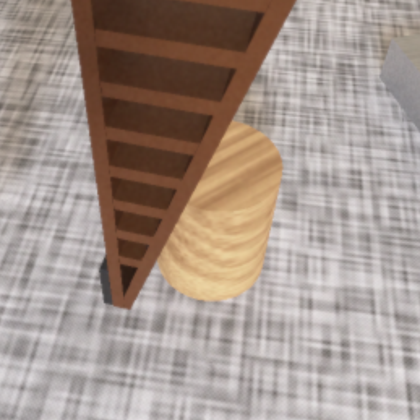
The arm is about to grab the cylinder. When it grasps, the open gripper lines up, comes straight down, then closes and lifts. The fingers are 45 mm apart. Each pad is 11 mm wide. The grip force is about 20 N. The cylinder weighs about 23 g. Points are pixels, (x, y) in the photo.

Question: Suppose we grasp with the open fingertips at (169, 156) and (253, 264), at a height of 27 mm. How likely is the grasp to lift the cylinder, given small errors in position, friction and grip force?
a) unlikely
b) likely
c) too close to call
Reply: b
